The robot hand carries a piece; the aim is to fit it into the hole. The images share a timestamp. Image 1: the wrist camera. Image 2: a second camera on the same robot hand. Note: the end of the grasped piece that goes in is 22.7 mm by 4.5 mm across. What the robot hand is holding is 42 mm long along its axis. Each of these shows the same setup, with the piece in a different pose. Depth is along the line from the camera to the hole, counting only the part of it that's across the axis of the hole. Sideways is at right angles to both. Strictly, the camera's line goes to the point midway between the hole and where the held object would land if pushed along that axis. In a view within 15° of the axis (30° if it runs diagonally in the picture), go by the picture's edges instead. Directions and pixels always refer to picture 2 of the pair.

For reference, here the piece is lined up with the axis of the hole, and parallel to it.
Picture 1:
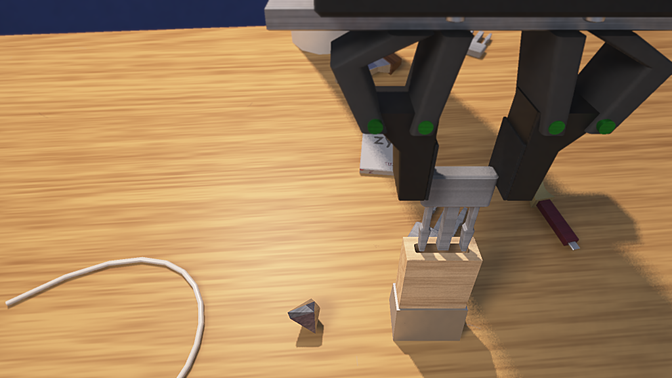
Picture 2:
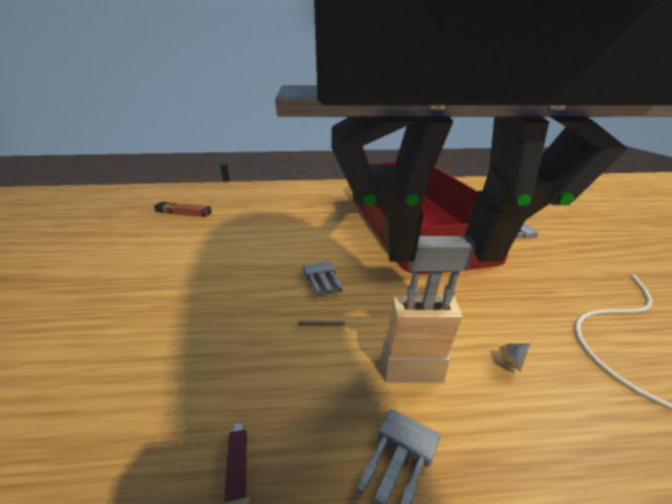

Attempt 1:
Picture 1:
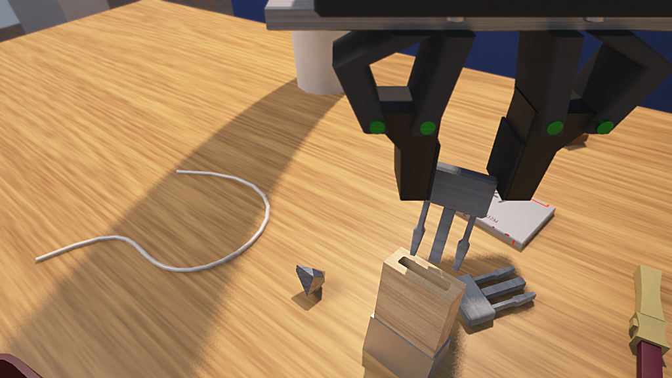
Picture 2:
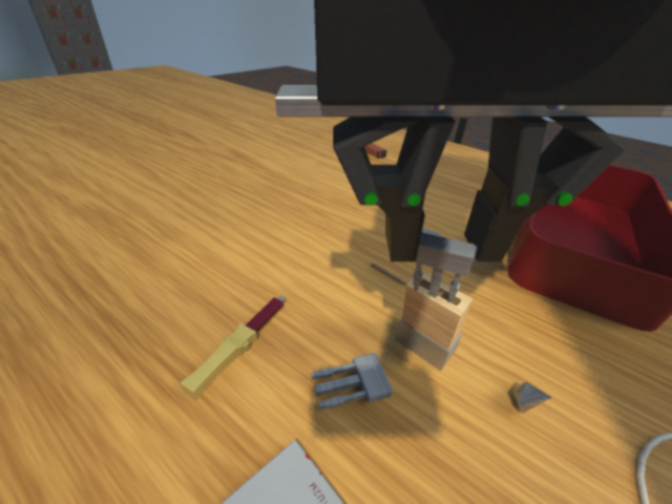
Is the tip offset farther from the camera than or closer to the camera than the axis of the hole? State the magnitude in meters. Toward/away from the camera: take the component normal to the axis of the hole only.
Closer, 0.005 m
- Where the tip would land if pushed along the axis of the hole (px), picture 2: (432, 296)
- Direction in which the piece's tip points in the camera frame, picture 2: [0.14, 0.60, 0.79]

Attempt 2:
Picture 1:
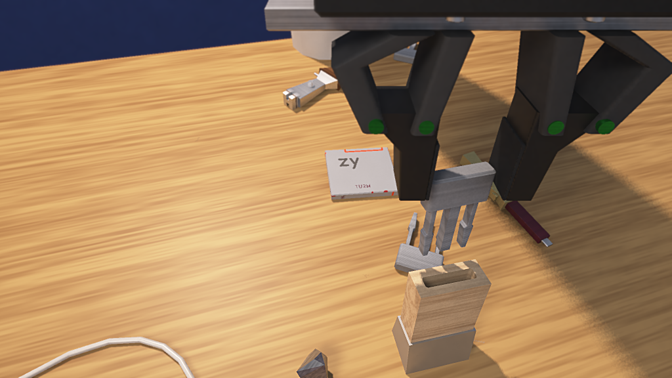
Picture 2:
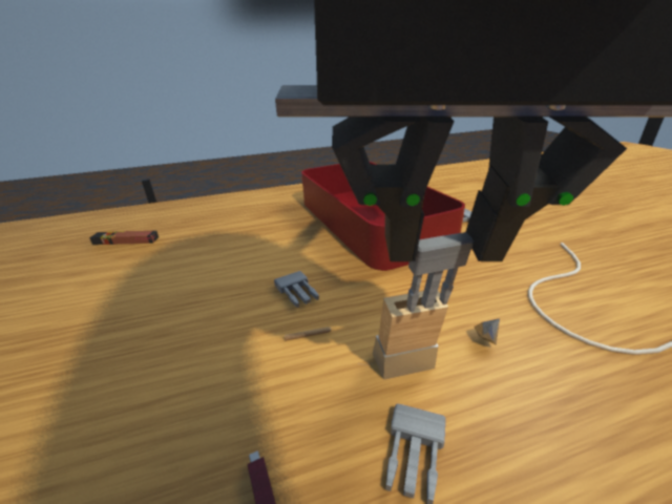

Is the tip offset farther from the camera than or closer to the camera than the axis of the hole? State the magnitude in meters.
Closer, 0.008 m
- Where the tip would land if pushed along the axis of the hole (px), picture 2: (423, 316)
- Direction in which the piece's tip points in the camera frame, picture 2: [0.00, 0.77, 0.64]
